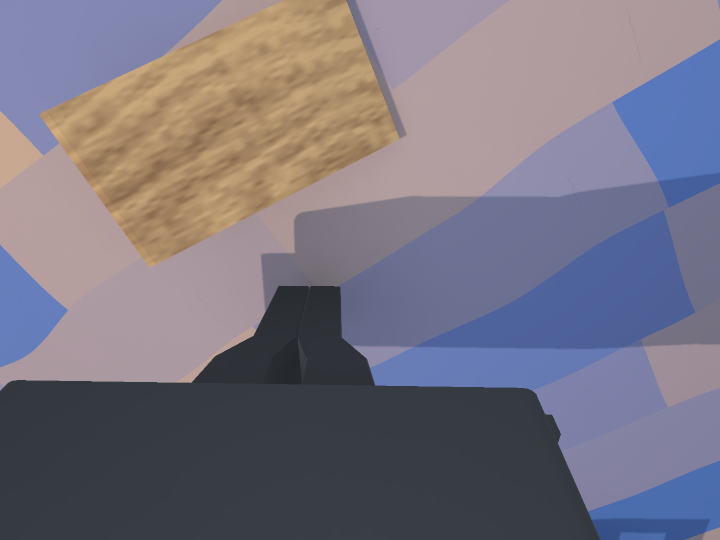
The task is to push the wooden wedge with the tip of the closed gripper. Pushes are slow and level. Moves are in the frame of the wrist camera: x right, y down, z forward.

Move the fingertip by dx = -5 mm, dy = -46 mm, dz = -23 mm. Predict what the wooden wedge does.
It slides, and turns counterclockwise by about 25° (seen from above).

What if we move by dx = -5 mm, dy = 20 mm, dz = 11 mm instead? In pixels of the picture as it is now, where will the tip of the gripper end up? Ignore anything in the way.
(299, 366)

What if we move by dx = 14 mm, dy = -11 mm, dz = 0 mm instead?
(354, 281)

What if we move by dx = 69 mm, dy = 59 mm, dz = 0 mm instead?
(520, 493)
